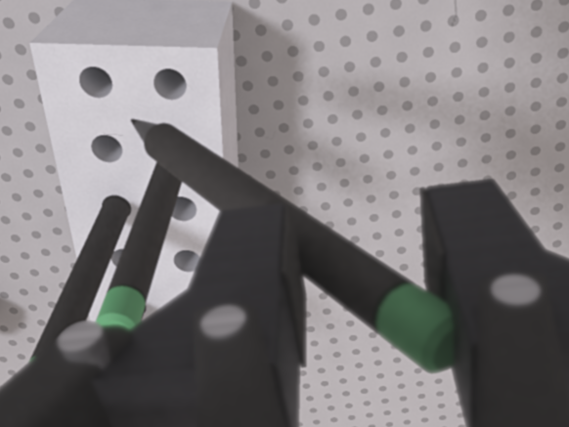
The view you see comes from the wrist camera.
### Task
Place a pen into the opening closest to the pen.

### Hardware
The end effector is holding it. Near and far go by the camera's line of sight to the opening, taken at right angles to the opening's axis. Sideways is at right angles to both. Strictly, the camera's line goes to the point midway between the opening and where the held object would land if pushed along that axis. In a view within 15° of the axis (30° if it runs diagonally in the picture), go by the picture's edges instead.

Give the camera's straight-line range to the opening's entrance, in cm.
18.6 cm
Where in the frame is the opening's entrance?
[170, 84]
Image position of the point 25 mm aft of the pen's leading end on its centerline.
[179, 154]
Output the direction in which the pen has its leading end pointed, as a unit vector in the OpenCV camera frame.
[-0.57, -0.41, 0.71]
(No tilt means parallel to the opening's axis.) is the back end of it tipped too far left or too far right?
right
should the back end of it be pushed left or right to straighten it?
left
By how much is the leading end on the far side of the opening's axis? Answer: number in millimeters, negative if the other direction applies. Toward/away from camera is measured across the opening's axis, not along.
-2
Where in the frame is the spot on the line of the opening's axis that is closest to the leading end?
[148, 135]
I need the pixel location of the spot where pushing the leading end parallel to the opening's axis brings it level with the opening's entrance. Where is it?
[156, 70]
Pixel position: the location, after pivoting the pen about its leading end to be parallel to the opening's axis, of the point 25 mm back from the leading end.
[104, 175]
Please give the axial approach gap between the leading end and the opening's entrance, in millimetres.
30
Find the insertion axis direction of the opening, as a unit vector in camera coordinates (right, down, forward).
[-0.01, -0.59, 0.81]
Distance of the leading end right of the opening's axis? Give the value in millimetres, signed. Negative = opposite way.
-5
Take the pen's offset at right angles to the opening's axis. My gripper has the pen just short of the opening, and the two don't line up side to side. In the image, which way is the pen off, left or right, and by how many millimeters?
Left, 5 mm
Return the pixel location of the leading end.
[132, 120]
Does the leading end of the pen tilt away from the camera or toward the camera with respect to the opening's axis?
Away
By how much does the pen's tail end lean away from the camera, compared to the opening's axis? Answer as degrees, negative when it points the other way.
-24
